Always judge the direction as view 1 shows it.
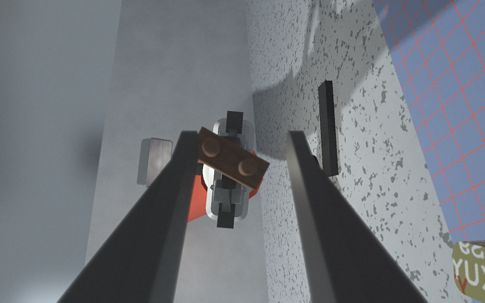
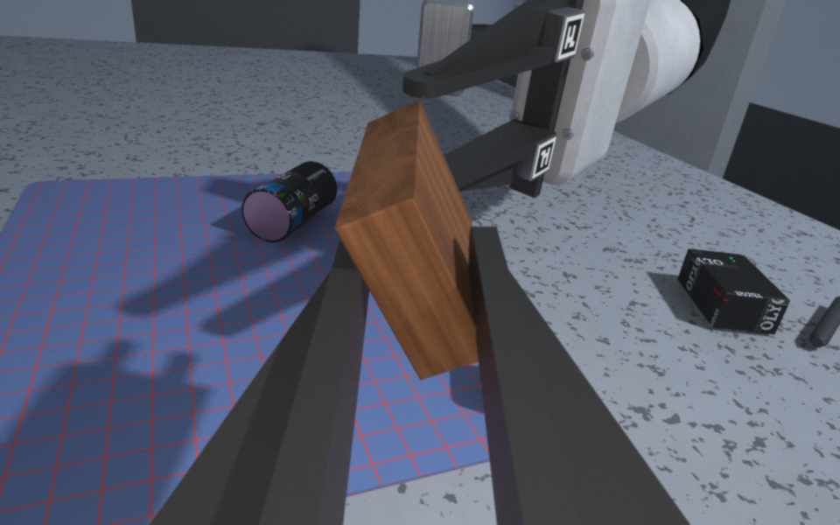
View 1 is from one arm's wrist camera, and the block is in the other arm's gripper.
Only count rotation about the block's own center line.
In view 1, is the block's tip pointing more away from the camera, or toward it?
Toward
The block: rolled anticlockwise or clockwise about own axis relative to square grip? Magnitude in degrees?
Clockwise, 23°
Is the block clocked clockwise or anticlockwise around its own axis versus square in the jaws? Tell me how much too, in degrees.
Clockwise, 23°
